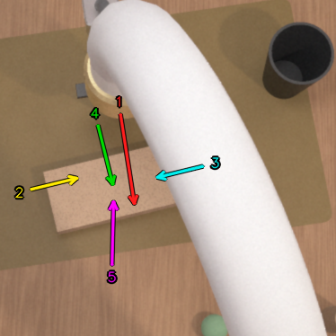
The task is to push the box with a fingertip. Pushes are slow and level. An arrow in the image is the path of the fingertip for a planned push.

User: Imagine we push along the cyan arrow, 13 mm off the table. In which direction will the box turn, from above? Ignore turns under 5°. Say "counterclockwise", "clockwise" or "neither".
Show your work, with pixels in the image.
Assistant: The push goes from (202, 166) to (157, 177).
In the image, it goes mostly left.
The center of mass is at (112, 188).
The push's line passes through the center of mass.
Pushing left, through the center of mass, slides it with almost no turn.
Answer: neither
